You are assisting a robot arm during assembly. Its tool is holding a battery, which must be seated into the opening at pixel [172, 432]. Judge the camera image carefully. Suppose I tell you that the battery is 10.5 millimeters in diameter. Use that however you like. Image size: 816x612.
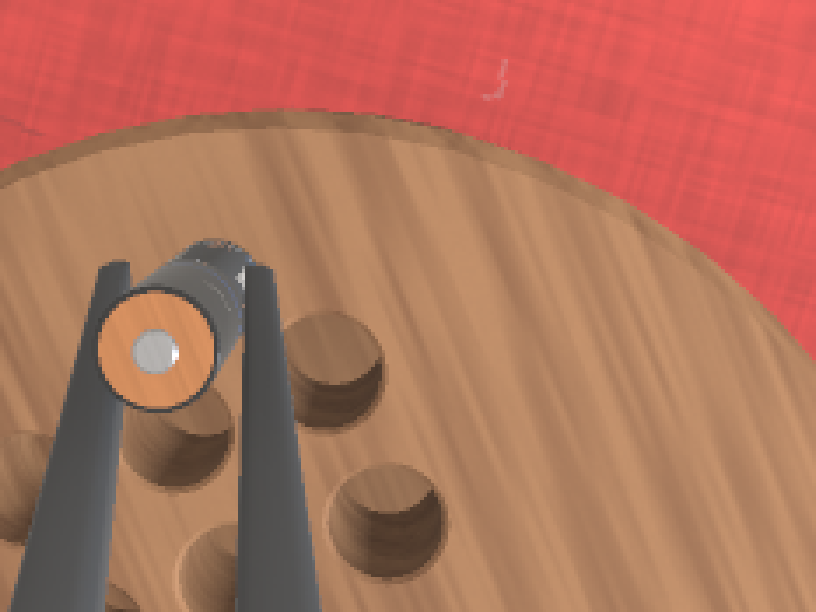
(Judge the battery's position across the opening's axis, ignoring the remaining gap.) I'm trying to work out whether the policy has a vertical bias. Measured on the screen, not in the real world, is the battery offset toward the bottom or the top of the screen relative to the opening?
Top
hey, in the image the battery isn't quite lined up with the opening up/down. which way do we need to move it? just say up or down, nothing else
down
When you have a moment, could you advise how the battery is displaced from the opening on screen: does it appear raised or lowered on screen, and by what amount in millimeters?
Raised, 16 mm
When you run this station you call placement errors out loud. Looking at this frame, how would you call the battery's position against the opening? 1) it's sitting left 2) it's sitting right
2
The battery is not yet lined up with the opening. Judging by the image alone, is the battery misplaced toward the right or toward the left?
Toward the right
